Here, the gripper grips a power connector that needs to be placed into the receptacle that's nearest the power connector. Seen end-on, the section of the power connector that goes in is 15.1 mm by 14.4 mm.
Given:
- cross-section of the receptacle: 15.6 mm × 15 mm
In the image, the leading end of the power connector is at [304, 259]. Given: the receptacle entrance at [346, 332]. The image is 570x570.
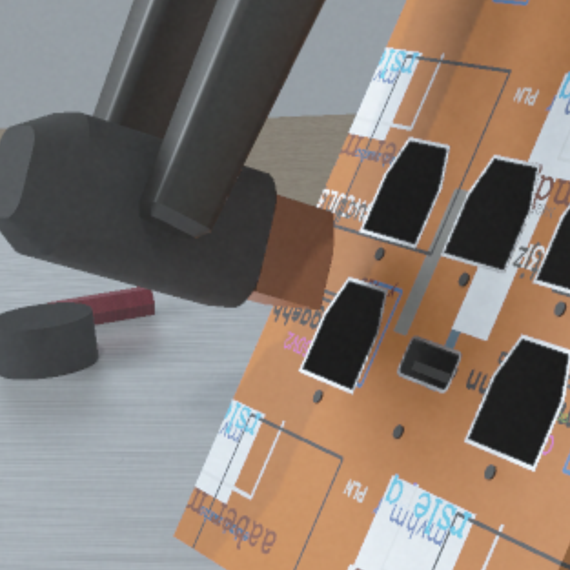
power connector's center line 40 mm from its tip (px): [61, 187]
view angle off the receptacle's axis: 59 deg
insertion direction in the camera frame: [0.75, 0.35, 0.56]
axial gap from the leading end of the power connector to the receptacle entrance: 10 mm
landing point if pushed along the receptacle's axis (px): [358, 285]
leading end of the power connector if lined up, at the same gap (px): [292, 308]

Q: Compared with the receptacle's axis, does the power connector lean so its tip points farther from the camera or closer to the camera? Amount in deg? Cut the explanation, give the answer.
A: farther, 3 deg

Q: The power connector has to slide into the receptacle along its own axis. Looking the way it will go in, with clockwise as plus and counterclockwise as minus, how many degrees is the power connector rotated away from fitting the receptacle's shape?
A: -8°

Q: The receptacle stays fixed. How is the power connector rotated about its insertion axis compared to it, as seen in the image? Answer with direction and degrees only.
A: counterclockwise 8 degrees

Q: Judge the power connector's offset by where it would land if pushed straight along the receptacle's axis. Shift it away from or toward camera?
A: Toward

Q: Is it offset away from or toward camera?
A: Away

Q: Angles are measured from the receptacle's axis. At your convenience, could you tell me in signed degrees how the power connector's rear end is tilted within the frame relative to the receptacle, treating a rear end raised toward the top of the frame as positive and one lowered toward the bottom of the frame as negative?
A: -7°
